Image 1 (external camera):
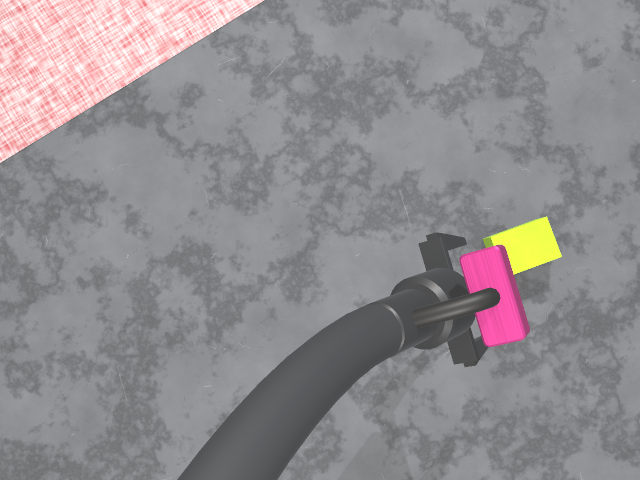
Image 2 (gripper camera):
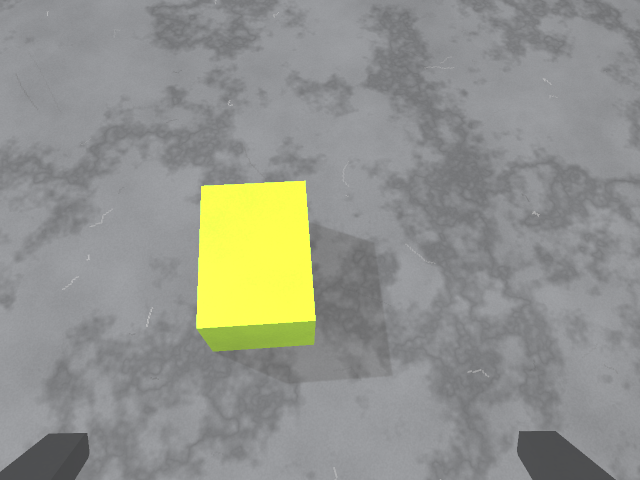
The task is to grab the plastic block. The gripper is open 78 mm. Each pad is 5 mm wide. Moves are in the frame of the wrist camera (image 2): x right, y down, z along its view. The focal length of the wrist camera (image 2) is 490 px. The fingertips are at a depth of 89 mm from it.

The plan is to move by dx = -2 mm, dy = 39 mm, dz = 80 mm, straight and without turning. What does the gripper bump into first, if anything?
Nothing

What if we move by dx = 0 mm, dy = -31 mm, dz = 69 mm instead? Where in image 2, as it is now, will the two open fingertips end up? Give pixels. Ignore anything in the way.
(190, 255) and (431, 256)

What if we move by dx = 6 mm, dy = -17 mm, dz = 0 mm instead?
(123, 346) and (551, 346)
